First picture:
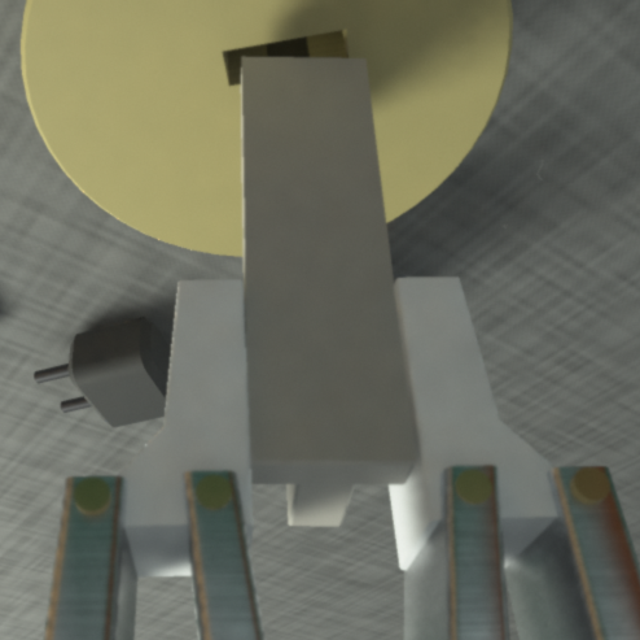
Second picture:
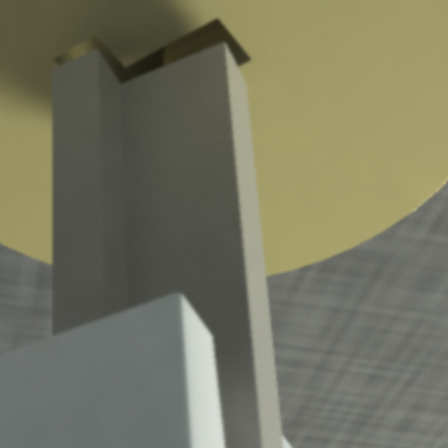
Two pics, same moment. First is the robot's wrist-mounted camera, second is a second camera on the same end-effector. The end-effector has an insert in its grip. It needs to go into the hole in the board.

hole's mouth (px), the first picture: (291, 93)
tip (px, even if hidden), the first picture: (298, 105)
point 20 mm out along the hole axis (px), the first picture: (299, 161)
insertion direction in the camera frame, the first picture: [-0.03, -0.81, 0.58]
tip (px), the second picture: (160, 90)
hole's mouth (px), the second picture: (165, 75)
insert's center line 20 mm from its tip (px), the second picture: (166, 203)
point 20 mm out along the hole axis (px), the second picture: (158, 186)
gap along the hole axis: 4 mm
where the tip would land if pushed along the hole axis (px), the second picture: (161, 69)
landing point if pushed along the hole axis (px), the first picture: (296, 92)
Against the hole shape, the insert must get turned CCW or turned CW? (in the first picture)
CCW
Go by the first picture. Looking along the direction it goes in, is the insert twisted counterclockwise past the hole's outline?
No.
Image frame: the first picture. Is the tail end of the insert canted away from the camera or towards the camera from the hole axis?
away
